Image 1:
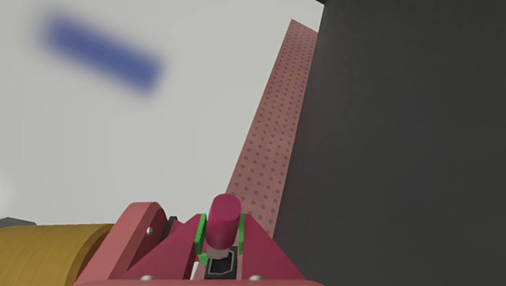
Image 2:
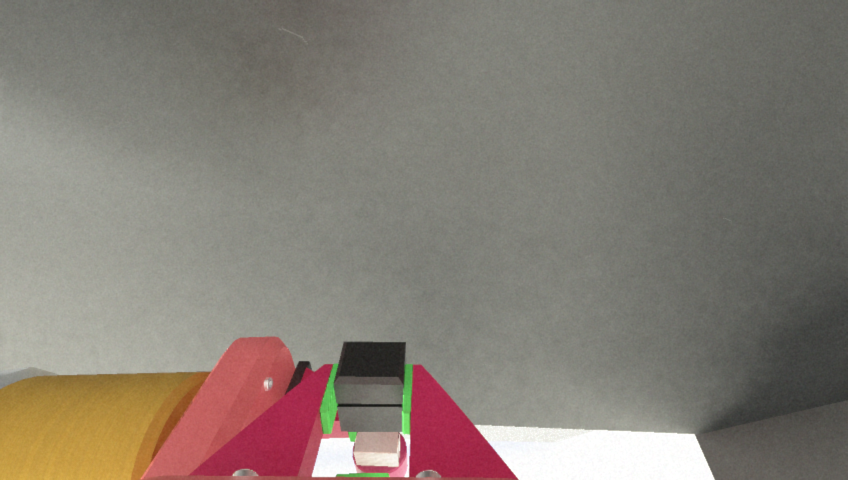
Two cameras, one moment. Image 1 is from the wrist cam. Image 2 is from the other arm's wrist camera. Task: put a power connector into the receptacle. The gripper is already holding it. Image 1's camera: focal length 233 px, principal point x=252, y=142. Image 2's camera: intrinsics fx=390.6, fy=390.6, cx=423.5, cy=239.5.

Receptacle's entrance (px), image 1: x=221, y=260
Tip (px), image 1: x=218, y=246
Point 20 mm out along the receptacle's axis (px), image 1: x=220, y=238
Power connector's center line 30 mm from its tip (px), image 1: x=225, y=209
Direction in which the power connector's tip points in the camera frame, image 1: [-0.20, 0.85, 0.49]
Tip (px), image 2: x=377, y=435
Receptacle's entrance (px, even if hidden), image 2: x=375, y=408
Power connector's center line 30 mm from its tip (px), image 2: x=382, y=468
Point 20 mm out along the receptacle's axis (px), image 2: x=378, y=443
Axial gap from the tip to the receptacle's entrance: 12.4 mm
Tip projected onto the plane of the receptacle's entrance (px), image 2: x=375, y=413
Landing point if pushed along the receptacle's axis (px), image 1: x=218, y=260
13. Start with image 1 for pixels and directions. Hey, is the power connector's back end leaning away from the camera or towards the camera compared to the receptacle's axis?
Towards
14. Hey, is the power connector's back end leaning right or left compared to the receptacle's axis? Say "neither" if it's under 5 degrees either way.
Right
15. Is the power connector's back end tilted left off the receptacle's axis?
No
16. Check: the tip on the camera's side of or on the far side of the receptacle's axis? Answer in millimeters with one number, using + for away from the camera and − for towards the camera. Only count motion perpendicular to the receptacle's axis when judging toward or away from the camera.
0.4
